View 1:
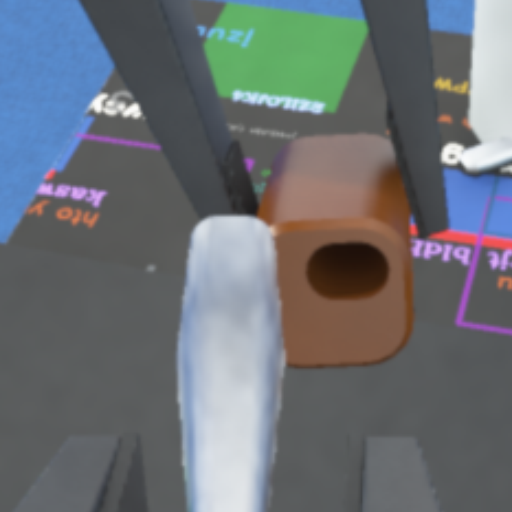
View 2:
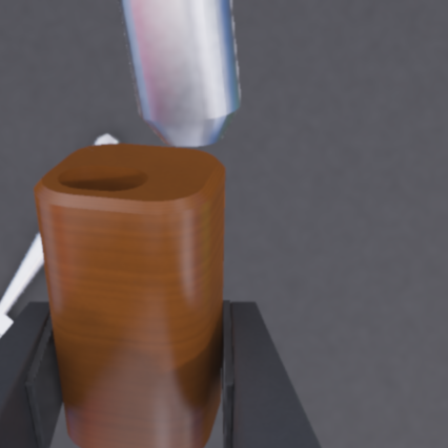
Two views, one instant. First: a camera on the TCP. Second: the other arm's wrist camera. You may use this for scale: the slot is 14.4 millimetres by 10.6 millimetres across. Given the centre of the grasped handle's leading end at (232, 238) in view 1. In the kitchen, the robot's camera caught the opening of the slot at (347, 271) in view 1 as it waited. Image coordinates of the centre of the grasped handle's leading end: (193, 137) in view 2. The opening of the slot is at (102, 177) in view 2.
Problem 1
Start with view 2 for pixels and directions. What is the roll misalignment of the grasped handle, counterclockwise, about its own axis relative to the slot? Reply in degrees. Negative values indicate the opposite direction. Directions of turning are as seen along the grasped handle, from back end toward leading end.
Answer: -6

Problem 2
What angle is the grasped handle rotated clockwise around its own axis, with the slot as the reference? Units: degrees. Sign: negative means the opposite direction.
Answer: 6

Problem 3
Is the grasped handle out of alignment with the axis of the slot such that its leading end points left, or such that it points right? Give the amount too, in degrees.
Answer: Right, 7°

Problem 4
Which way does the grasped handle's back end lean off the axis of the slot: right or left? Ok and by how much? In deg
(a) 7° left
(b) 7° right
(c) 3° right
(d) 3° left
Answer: a

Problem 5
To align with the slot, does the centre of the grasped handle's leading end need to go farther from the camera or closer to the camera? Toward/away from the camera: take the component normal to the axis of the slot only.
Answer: Farther

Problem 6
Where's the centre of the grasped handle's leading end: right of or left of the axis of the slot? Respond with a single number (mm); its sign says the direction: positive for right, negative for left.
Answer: 13.1

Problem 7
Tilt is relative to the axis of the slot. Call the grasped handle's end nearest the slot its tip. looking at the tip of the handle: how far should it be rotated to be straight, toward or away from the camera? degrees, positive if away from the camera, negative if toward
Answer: -2°

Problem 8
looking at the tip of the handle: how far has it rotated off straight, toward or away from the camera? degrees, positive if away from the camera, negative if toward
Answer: +2°
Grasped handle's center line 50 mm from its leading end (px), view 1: (231, 347)
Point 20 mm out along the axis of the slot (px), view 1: (343, 319)
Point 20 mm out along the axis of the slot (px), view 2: (92, 44)
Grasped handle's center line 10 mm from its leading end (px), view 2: (182, 59)
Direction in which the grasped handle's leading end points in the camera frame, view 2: [0.12, 0.83, 0.54]
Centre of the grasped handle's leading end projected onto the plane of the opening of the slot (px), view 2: (194, 215)
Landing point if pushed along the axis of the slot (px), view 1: (239, 215)

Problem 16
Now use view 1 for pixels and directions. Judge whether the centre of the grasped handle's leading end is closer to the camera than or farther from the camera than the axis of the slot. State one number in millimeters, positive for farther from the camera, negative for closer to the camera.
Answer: -6.2

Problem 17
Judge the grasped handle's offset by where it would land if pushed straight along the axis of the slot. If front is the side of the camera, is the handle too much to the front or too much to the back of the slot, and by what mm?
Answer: Too much to the front, 6.2 mm.
